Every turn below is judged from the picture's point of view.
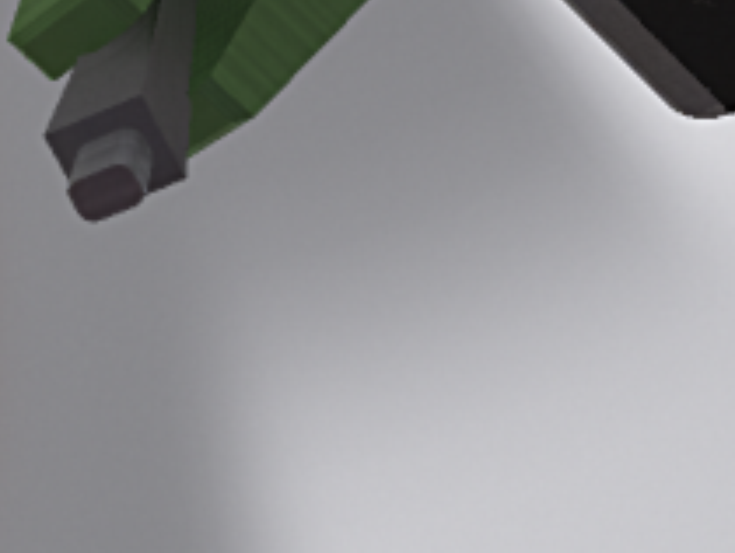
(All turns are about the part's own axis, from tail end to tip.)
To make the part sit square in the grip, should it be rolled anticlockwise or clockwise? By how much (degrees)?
anticlockwise, 19.3°
